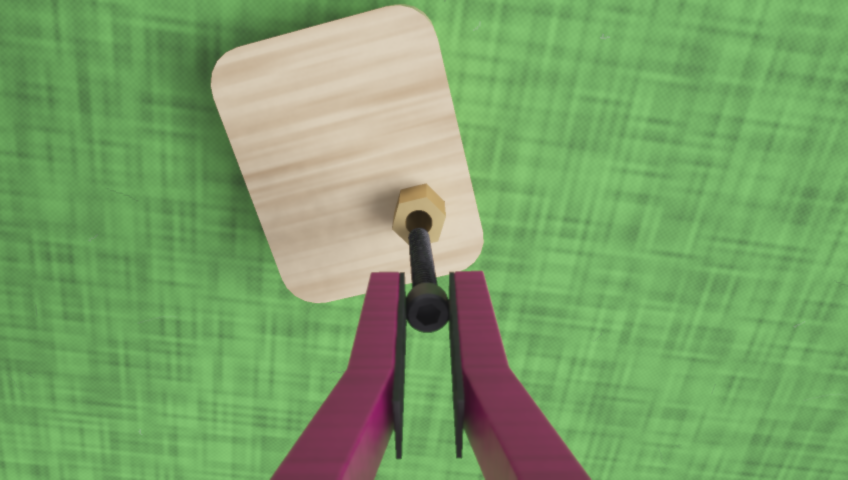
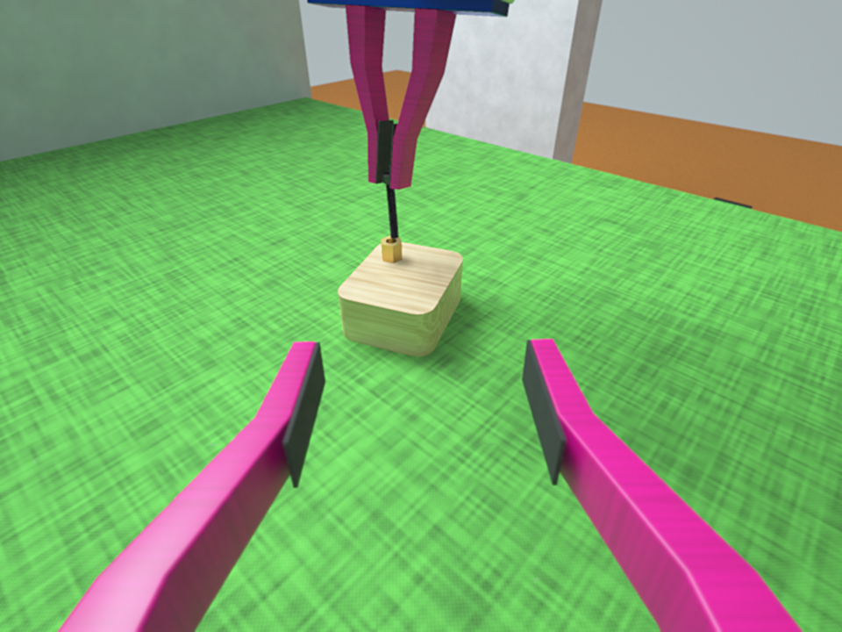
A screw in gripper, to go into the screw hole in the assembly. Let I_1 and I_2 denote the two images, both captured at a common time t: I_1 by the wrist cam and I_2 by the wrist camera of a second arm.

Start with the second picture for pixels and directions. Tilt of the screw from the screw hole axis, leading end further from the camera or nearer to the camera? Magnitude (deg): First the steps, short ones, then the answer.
If it were straight, the screw would be seen about 63° from end-on
It's seen about 65° from end-on
Its tail end leans 65 - 63 = 2° further from the camera, so its leading end points nearer to the camera
Answer: nearer, 2 deg
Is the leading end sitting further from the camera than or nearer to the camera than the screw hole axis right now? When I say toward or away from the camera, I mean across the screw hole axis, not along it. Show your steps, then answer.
The second picture: leading end at [394, 237], screw hole at [391, 240]
The first picture: leading end at [418, 237], screw hole at [418, 222]
Let g be the gap along the axis, d the offset away from the second picture's camera, and s the offset to the right in the second picture
s ≈ 2.4 mm
In the second picture it looks 2.4 mm out along the axis: 0.88 g + 0.47 d = 2.4
In the first picture it looks 0.1 mm across the axis (right is positive): 0.64 d - 0.77 s = 0.1
Solving: g = 1.1 mm, d = 3.0 mm
Answer: further
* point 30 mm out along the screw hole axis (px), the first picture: [417, 269]
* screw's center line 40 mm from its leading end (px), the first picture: [427, 307]
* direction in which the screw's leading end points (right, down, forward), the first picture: [-0.05, -0.37, 0.93]
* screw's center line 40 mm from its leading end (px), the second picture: [389, 178]
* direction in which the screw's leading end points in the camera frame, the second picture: [0.05, 0.82, 0.58]
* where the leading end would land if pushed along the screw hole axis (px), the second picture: [394, 238]
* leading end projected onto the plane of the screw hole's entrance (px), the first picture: [418, 235]
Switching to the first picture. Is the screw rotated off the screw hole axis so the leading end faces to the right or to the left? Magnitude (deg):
left, 3 deg
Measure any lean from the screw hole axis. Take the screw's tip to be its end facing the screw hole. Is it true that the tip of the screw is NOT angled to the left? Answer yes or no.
no
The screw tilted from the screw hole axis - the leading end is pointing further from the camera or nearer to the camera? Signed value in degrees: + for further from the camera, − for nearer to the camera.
0
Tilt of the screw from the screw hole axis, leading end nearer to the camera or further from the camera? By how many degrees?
0 deg
